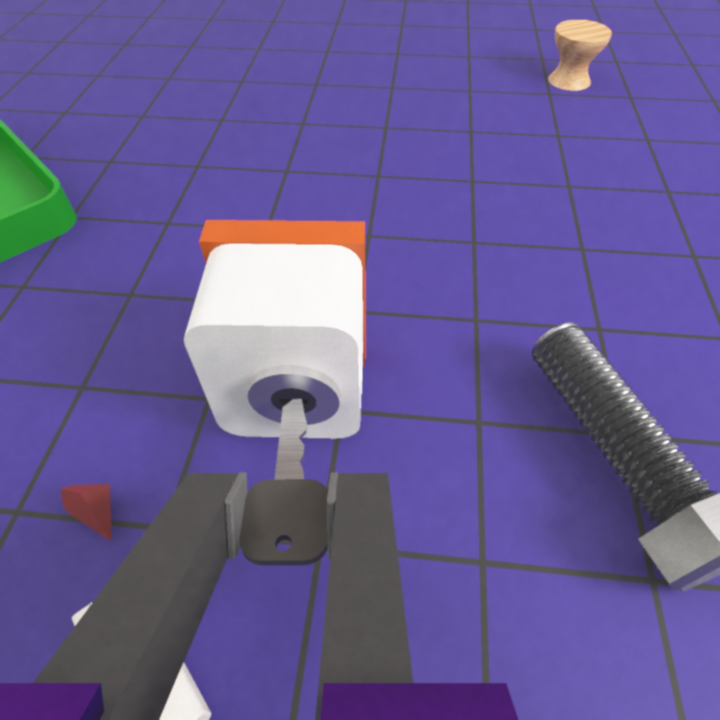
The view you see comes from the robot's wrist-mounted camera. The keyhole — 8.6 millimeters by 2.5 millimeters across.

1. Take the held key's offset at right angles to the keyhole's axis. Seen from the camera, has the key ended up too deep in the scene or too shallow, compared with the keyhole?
Too shallow

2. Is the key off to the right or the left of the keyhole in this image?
The right

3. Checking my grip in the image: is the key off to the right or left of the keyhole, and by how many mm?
Right, 1 mm

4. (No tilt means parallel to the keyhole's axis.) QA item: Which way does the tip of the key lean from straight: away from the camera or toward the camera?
The tip leans 4° away from the camera.

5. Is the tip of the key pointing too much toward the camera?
No

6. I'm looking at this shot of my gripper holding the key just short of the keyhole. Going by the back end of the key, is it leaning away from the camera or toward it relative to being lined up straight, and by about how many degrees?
Toward the camera, 4°
